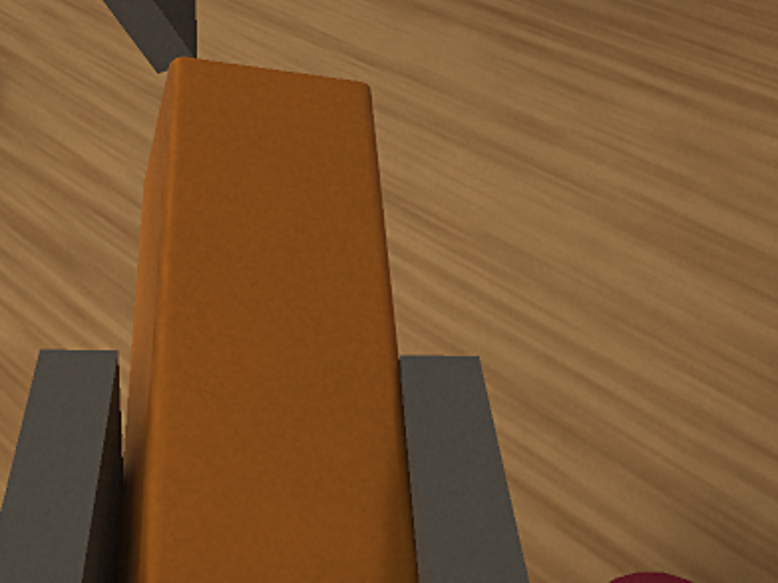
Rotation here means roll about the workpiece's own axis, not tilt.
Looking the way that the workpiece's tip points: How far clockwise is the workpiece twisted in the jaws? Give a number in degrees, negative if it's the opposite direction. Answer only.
+11

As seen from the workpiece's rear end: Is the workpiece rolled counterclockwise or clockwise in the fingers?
clockwise

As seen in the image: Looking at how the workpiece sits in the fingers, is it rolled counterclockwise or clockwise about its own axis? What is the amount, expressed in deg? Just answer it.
clockwise, 11°
